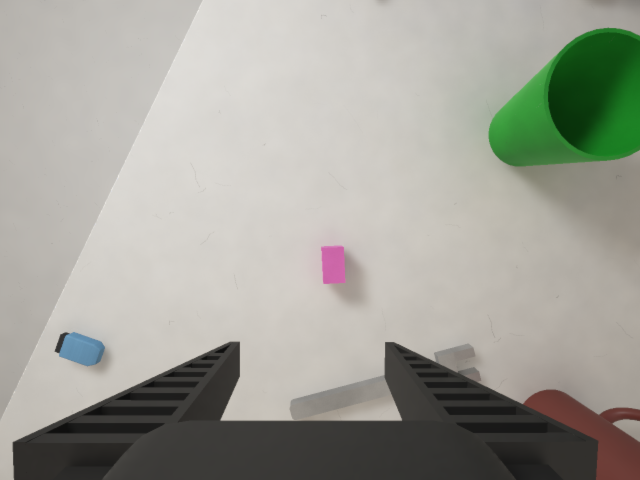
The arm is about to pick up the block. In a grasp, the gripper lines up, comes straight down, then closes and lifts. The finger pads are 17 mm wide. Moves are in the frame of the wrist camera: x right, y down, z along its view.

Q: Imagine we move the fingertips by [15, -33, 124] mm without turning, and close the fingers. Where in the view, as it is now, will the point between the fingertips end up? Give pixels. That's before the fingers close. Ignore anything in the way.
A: [332, 266]

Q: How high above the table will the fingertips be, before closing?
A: 25 mm

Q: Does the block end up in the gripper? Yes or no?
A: No

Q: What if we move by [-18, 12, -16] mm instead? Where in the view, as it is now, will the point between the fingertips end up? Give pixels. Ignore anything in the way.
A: [269, 402]

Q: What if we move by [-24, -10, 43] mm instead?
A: [277, 315]
